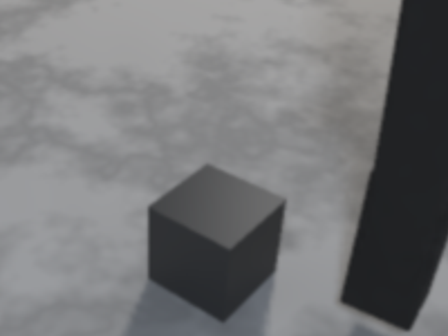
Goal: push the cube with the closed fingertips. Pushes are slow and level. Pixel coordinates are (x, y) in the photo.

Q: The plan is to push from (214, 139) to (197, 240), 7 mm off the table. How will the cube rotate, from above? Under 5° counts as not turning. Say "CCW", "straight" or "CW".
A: CCW
